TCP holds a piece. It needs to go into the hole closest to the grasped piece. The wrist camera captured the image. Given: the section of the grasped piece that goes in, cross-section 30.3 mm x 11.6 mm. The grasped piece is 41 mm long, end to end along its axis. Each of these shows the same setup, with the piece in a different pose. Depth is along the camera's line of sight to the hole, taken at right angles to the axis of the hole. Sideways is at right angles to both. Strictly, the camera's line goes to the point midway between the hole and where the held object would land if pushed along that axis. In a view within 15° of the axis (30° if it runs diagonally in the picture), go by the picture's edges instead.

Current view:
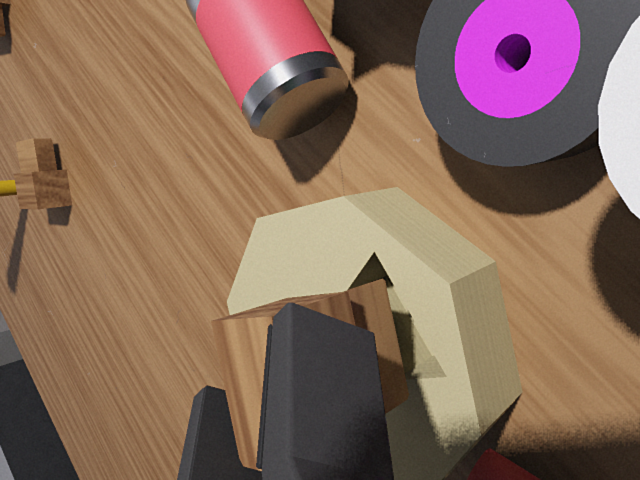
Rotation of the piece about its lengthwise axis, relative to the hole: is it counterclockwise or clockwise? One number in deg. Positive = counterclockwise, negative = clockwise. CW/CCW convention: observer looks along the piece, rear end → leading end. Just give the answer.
-21
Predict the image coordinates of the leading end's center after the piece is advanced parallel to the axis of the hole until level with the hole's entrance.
(387,333)

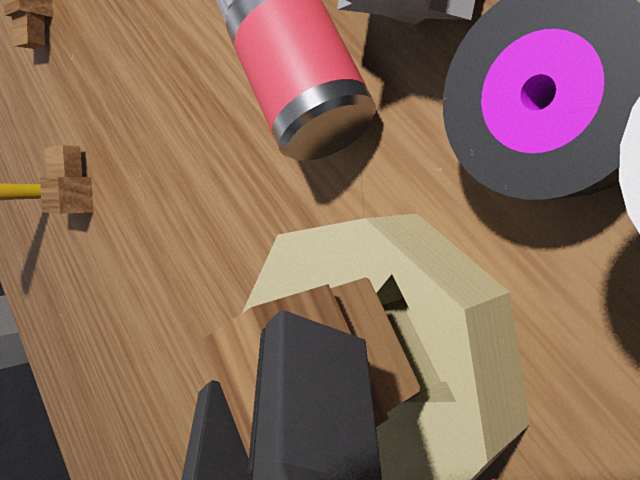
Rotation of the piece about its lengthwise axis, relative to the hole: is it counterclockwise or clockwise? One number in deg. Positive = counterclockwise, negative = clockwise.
-3
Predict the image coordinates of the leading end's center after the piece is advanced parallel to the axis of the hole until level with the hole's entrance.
(394,332)

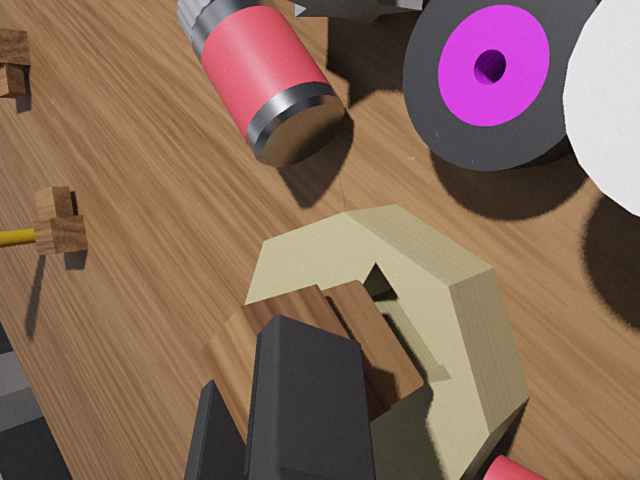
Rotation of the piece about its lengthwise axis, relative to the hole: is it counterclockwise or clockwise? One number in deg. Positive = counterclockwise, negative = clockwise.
0
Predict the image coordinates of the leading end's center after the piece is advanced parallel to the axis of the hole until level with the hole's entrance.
(393,331)

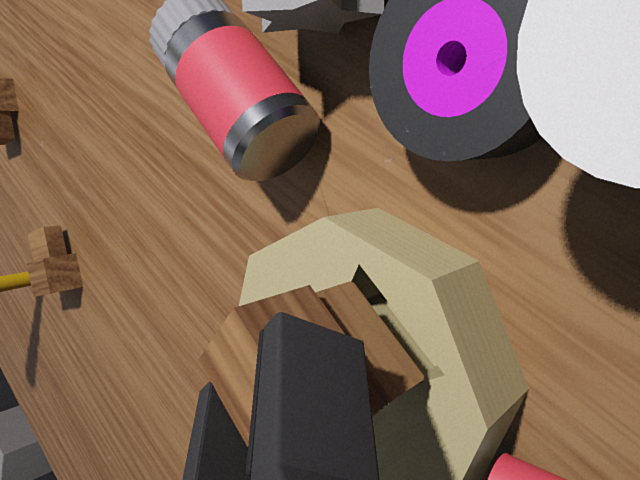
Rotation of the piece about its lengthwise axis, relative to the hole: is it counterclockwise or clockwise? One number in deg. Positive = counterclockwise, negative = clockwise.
0
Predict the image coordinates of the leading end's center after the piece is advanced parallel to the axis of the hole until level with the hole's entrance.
(382,335)

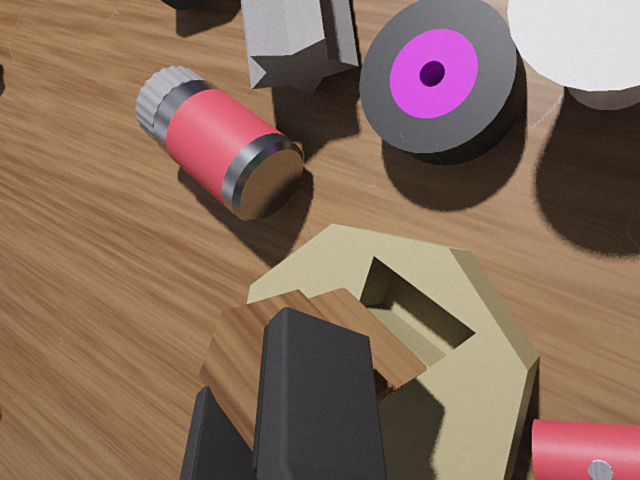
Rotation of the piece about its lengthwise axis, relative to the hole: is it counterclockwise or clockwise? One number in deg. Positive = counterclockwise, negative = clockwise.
-2
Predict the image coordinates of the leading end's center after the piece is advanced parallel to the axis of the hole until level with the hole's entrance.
(394,334)

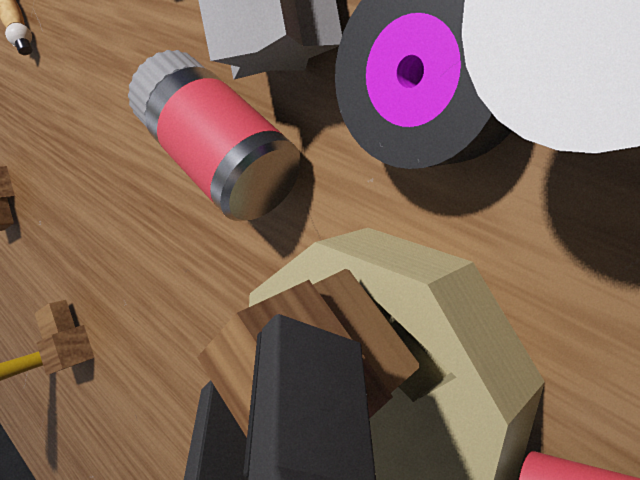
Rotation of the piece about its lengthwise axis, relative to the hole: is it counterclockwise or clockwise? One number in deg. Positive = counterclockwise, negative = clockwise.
-15
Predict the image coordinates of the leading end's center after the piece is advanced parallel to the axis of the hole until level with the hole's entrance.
(378,321)

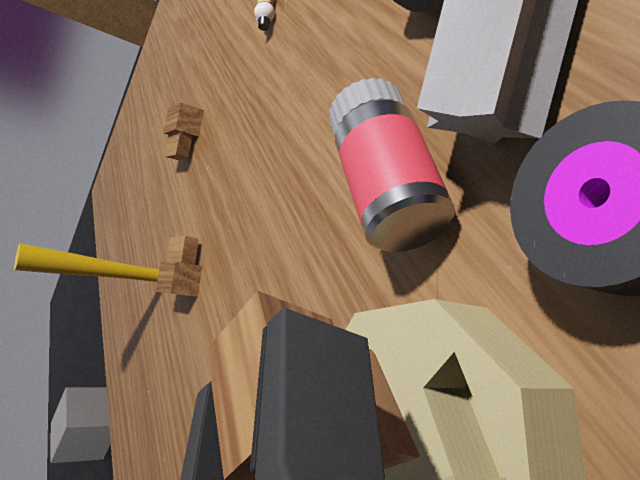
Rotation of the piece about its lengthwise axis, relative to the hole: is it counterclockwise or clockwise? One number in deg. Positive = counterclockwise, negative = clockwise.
13
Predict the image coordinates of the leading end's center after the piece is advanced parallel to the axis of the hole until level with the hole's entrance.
(451,411)

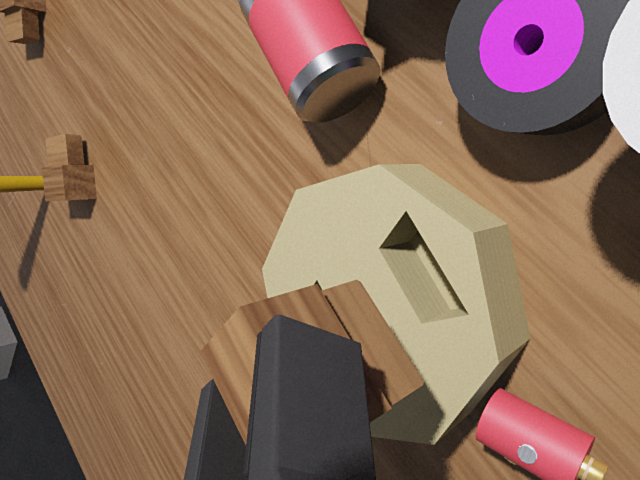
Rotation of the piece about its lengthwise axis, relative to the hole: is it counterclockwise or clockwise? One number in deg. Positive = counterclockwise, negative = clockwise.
5
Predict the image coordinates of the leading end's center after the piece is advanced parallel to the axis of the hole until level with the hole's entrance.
(429,314)
